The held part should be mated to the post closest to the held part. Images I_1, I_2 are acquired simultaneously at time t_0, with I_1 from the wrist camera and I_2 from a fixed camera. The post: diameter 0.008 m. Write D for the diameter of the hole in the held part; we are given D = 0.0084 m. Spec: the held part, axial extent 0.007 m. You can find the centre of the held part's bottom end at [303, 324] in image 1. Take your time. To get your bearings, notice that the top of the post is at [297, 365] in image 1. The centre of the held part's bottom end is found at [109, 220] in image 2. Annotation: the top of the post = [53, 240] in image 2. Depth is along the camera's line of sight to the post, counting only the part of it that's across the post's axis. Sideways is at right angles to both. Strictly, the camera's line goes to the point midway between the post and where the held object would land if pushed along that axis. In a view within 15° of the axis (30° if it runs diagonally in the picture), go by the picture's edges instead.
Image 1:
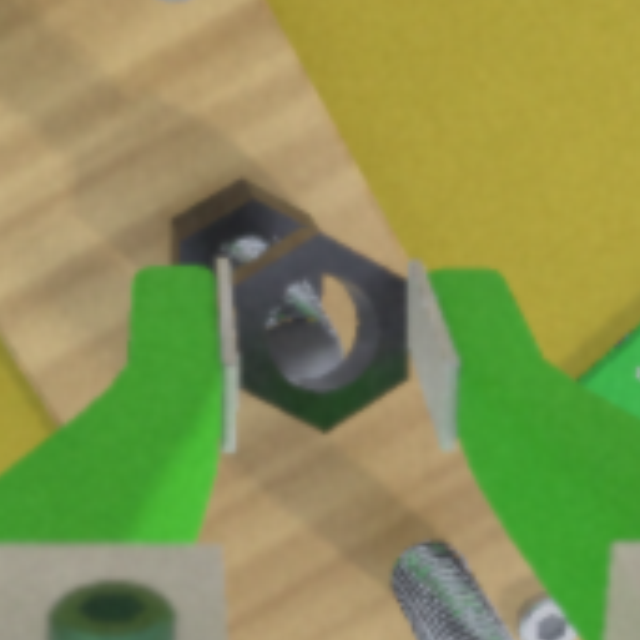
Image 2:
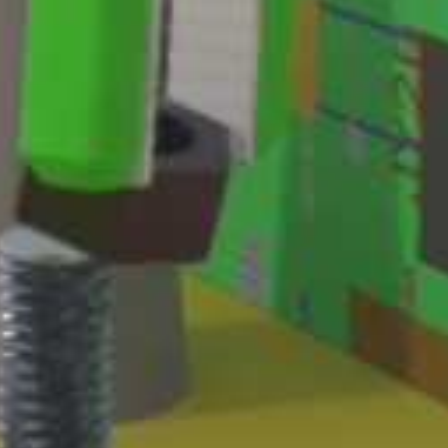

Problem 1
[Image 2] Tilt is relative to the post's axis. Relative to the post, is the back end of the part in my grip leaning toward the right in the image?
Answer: Yes
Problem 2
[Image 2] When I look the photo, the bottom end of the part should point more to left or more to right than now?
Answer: right
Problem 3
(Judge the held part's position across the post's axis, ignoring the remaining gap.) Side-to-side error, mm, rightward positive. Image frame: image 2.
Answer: 3.7 mm
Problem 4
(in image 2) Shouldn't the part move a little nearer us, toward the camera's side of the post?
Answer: No
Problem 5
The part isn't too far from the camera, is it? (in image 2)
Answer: No, it isn't.
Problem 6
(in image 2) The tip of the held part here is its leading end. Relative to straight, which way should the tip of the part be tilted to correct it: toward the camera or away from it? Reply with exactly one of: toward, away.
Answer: toward
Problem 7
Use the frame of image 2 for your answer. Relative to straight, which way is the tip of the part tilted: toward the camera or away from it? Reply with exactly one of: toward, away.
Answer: away
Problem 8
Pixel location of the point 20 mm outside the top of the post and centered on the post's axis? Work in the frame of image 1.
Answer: [355, 475]
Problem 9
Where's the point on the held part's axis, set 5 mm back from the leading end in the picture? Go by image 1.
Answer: [317, 330]
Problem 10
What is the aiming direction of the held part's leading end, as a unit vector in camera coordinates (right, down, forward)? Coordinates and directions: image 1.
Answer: [-0.22, -0.03, 0.98]
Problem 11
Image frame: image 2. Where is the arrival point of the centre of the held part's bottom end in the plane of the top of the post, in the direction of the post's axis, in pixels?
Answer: [109, 249]
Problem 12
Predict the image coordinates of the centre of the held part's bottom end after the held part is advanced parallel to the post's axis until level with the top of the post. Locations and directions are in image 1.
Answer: [298, 315]
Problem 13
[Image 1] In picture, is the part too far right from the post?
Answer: Yes
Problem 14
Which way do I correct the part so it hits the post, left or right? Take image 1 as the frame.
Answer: left
